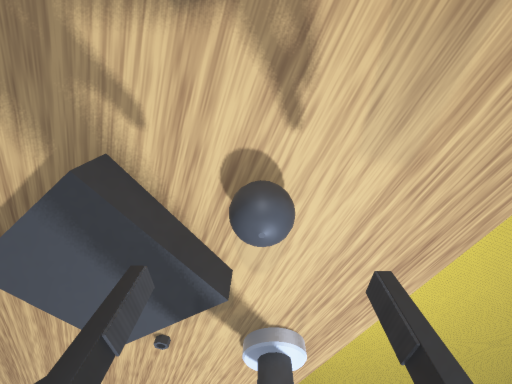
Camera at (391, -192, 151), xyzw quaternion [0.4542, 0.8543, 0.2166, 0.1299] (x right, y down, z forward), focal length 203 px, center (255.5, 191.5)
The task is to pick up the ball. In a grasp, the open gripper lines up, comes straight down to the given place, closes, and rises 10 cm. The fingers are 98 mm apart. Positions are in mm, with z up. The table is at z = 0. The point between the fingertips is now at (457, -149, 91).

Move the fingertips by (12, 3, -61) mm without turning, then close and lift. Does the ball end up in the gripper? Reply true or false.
true

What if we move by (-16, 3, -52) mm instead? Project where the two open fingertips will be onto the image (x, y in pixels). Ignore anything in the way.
(201, 196) and (354, 198)

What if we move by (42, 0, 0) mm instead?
(125, 318) and (306, 323)
